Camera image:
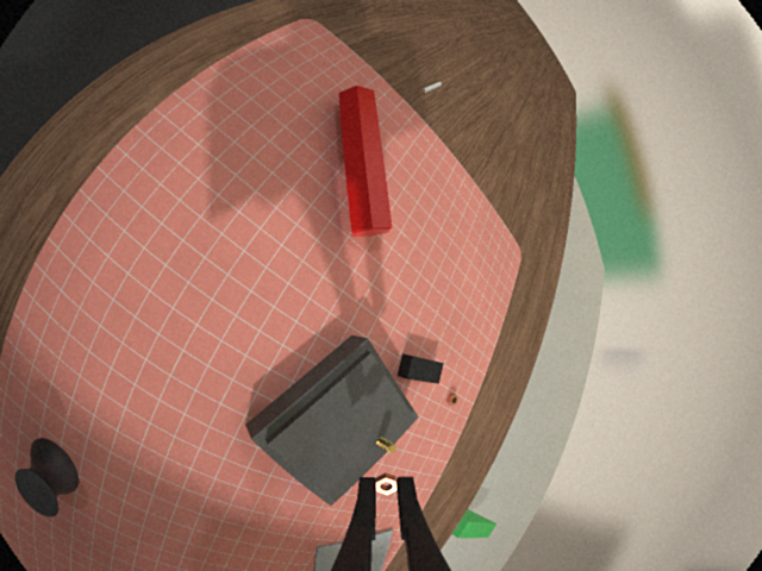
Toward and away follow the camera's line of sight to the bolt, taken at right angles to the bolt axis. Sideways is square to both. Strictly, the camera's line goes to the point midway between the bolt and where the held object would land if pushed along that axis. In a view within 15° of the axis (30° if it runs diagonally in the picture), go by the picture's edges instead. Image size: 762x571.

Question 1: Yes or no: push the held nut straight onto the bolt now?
No. Swing the held nut's tail end 26° toward the top of the picture and 24° to the far side, pivoting on its leading end. Move the held nut 16 mm toward the top of the picture and 10 mm to the far side. Then slide it straight on.

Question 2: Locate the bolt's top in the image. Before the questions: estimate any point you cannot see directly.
(392, 449)

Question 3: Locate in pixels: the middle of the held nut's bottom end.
(386, 480)

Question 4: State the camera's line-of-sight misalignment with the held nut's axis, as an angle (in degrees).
38

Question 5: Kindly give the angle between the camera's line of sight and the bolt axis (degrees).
46

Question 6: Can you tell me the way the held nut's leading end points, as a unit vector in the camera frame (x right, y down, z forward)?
[-0.02, 0.00, 1.00]

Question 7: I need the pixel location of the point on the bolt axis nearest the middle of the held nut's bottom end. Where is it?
(415, 462)

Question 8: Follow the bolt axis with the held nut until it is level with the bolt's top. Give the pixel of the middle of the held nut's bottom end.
(365, 464)
